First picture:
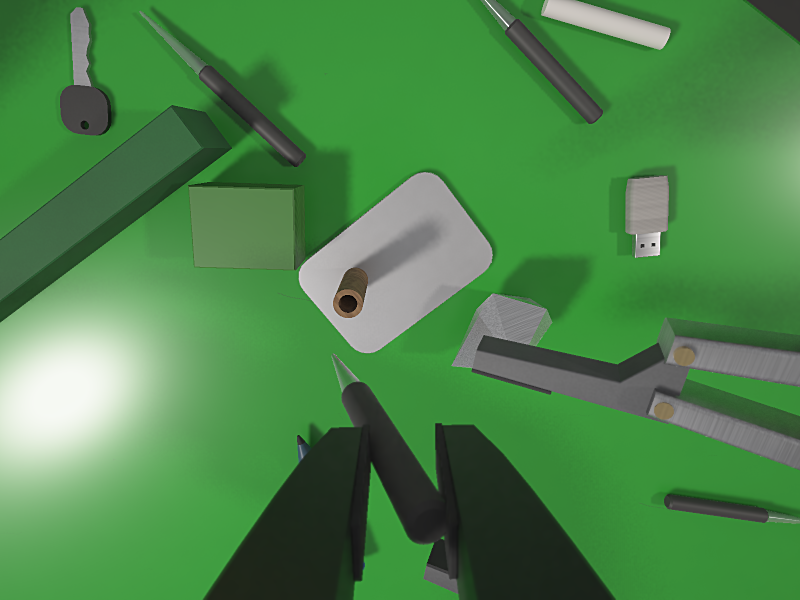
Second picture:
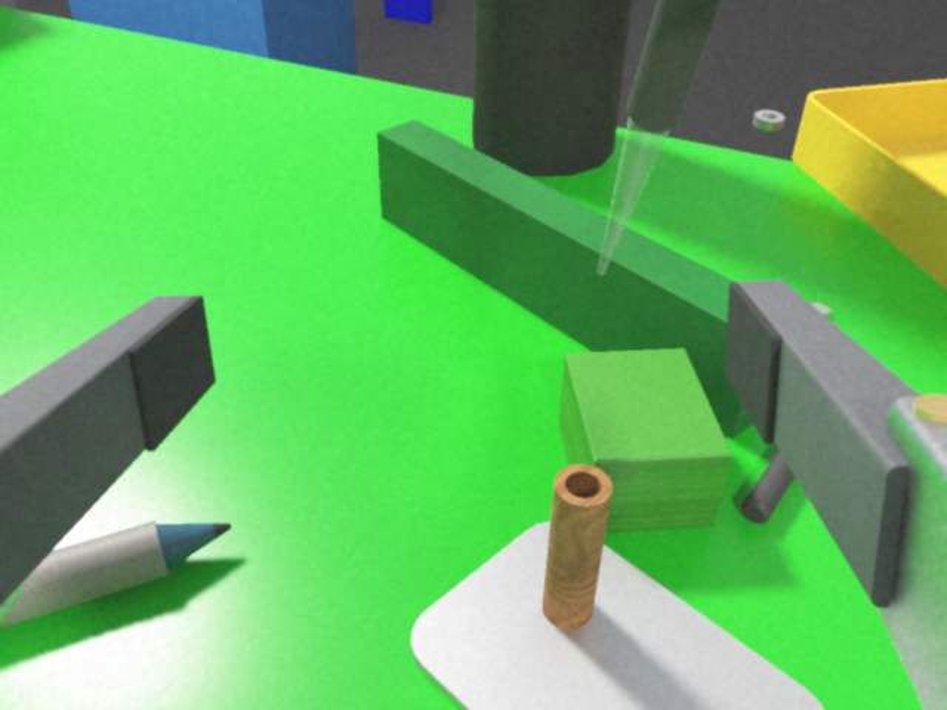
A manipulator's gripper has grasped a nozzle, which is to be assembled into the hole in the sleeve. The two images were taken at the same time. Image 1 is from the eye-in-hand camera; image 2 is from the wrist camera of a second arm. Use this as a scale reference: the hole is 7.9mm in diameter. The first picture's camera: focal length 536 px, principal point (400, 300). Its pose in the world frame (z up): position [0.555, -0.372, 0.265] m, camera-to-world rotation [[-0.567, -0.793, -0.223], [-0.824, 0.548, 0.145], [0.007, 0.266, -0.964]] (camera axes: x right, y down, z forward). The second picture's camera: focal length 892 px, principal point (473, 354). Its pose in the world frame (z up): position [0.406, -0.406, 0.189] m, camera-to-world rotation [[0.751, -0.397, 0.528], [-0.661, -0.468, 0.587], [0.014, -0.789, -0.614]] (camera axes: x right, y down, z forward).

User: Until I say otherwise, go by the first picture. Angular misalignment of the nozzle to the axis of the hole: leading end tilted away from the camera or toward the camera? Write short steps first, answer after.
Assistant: Leading end at (333, 355)
50 mm back along its center line: (369, 418)
If it were straight, that would be at (309, 433)
The difference has a component of 26.9 px toward the camera
At about 3.82 px/mm, that's 26.9 / 3.82 = 7.0 mm
Its back end leans asin(7.0 / 50) = 8° that way, so its leading end points away from the camera
=> away
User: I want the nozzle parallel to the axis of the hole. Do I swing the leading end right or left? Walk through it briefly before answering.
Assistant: Leading end at (333, 355)
50 mm back along its center line: (369, 418)
If it were straight, that would be at (309, 433)
The difference has a component of 52.7 px right
At about 4.23 px/mm, that's 52.7 / 4.23 = 12.5 mm
Its back end leans asin(12.5 / 50) = 14° that way, so its leading end points left
=> right
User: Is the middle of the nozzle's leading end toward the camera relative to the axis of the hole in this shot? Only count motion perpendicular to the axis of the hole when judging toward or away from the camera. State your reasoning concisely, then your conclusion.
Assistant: The first picture: leading end at (333, 355), hole at (347, 303)
The second picture: leading end at (600, 272), hole at (583, 484)
Let g be the gap along the axis, d the offset away from the first picture's camera, and s the offset to the right in the first picture
s ≈ 0.5 mm
In the first picture it looks 17.4 mm out along the axis: 0.29 g + 0.96 d = 17.4
In the second picture it looks 38.3 mm out along the axis: 0.7 g + 0.01 d - 0.71 s = 38.3
Solving: g = 55.2 mm, d = 1.4 mm
=> no
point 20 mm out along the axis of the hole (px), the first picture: (343, 317)
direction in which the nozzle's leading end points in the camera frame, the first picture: [-0.29, -0.20, 0.94]
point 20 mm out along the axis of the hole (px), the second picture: (591, 416)
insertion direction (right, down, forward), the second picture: [-0.01, 0.79, 0.61]
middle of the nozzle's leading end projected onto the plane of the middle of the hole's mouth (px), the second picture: (575, 485)
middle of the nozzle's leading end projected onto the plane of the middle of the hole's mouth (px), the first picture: (348, 307)
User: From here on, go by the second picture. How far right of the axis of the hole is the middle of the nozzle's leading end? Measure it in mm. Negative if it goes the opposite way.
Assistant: -1.7
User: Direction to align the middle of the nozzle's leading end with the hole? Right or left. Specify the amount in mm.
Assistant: right, 1.7 mm
